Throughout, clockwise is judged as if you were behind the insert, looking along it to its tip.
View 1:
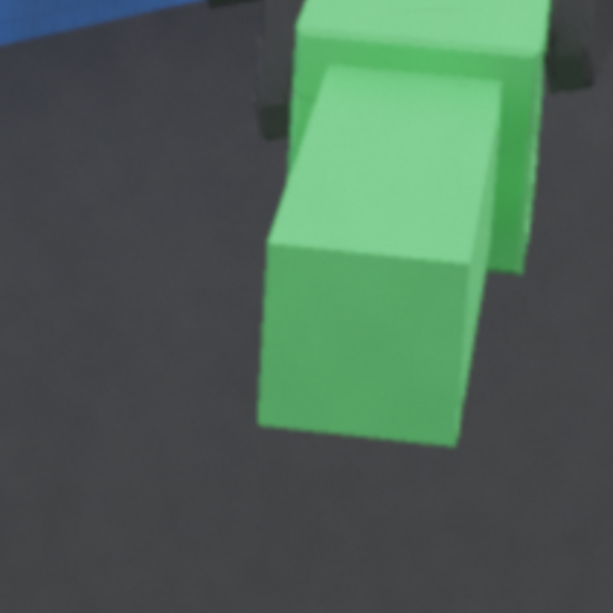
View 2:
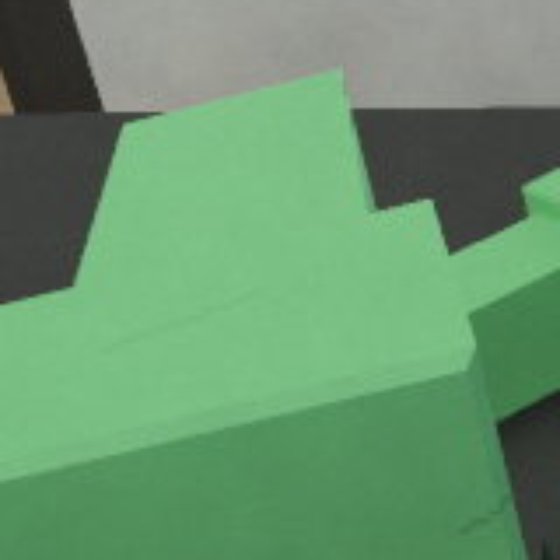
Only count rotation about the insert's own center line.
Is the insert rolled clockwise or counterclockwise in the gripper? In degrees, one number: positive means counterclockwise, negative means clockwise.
16
